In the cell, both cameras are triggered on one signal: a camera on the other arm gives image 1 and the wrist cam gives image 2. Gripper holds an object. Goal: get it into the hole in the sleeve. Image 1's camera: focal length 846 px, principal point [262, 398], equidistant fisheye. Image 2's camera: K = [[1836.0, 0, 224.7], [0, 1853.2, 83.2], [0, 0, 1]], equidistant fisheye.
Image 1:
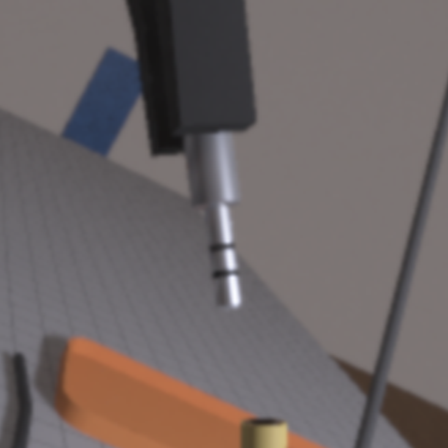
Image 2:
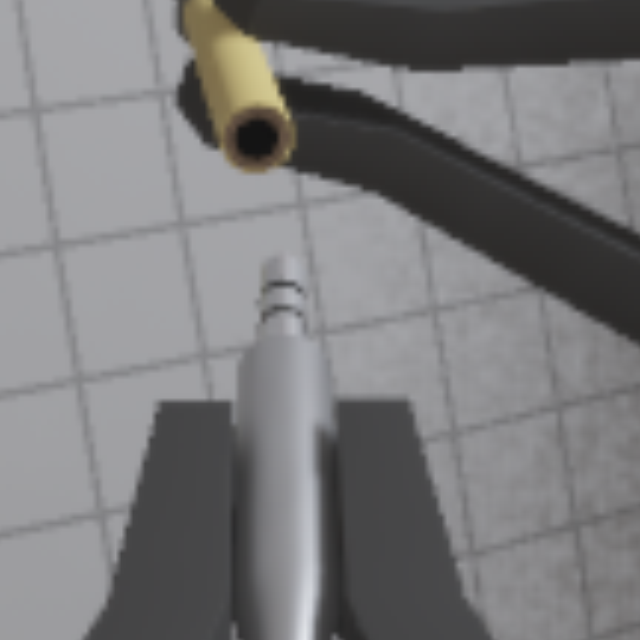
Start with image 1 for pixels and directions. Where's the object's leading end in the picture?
[229, 309]
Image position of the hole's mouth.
[263, 422]
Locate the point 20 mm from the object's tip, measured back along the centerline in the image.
[210, 162]
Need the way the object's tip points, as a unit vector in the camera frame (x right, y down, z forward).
[0.13, 0.99, 0.08]
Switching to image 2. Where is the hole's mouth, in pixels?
[256, 138]
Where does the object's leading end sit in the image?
[282, 270]
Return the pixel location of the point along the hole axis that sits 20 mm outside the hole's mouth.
[290, 234]
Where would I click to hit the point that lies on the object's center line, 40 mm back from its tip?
[286, 619]
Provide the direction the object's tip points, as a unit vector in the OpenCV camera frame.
[0.02, -0.43, 0.90]
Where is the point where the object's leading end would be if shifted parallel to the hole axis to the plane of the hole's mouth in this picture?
[257, 194]
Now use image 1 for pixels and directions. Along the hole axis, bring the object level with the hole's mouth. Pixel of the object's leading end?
[228, 423]
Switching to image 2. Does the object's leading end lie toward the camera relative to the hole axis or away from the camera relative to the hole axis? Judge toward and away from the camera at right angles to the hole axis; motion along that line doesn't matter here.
Away
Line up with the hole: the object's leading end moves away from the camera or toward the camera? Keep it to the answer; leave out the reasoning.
Toward
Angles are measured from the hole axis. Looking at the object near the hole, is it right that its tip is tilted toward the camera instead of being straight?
Yes
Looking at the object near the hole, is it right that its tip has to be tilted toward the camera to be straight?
No
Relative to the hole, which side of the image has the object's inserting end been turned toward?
Right
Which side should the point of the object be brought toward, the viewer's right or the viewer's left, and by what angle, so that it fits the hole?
The viewer's left, 9°
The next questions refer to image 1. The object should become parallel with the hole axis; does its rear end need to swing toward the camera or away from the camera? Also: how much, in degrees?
Toward, 5°
